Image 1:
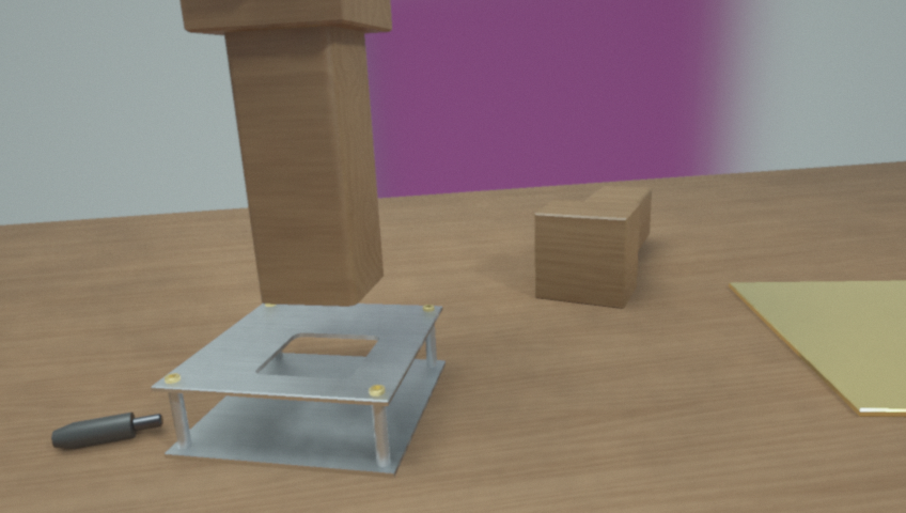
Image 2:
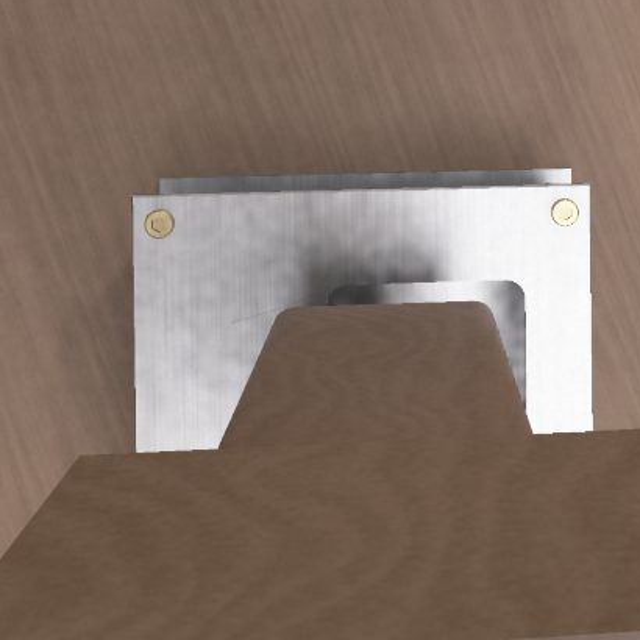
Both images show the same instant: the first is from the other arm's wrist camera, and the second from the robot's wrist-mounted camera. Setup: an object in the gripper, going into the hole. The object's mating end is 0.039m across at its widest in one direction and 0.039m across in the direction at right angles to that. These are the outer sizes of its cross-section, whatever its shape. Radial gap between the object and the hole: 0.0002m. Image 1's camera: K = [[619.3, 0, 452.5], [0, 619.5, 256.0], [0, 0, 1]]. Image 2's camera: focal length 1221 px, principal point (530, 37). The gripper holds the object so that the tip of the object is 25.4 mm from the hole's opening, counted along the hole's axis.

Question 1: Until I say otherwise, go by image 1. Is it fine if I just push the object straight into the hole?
Not yet. Move the object 4.9 mm to the left and 6.6 mm nearer to the camera. Then guide it straight in.
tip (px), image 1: (325, 288)
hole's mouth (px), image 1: (320, 353)
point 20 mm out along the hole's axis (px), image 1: (315, 307)
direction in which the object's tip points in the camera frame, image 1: [0.04, 0.96, 0.28]
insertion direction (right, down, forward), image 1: [0.04, 0.96, 0.28]
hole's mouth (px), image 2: (427, 381)
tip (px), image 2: (385, 413)
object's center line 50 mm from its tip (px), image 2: (381, 525)
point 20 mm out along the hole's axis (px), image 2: (430, 412)
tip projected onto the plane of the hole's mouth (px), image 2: (387, 374)
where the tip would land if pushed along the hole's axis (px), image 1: (331, 345)
